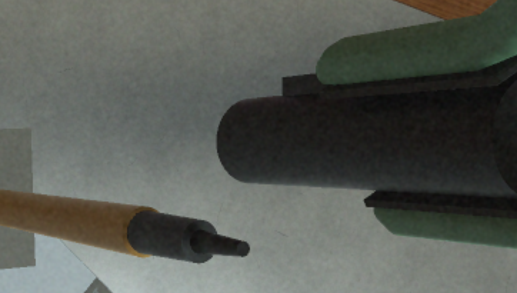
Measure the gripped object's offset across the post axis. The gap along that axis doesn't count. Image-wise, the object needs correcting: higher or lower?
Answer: Lower
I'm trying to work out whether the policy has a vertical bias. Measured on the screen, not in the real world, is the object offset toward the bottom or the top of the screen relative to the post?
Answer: Top
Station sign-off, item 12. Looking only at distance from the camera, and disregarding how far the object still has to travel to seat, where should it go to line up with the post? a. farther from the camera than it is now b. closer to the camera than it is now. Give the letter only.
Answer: a
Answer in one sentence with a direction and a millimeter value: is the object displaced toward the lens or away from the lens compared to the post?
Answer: It is displaced 6.6 mm toward the lens.
